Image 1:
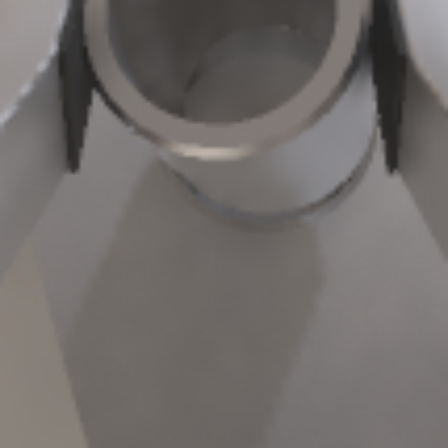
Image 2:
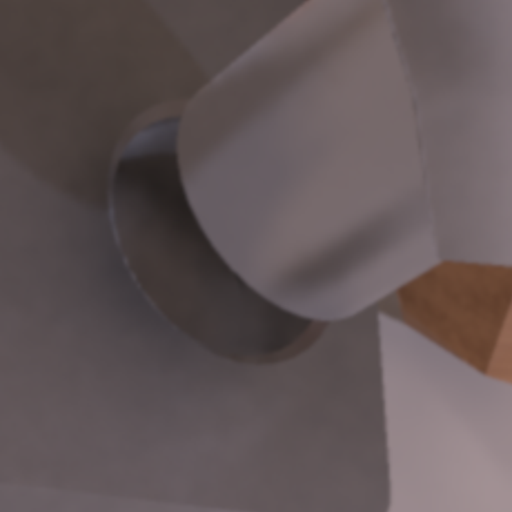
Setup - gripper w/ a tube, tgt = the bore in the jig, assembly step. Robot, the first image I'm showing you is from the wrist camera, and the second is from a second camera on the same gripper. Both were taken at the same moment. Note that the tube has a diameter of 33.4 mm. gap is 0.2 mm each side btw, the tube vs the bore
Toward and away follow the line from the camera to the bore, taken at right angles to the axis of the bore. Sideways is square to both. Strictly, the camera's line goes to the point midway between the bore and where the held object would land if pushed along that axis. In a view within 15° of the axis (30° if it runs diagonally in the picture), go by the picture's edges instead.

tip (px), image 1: [267, 105]
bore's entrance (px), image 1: [265, 120]
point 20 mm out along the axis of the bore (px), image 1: [267, 94]
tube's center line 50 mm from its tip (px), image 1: [222, 13]
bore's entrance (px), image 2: [232, 231]
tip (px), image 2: [287, 199]
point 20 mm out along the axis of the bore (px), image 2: [328, 175]
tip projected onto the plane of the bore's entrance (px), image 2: [232, 232]
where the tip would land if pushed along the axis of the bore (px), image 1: [266, 120]
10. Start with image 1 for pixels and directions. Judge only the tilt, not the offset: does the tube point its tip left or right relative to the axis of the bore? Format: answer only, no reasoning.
right
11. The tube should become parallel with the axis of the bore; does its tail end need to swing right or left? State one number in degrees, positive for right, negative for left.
7
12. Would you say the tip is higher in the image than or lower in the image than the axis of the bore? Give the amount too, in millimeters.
0 mm
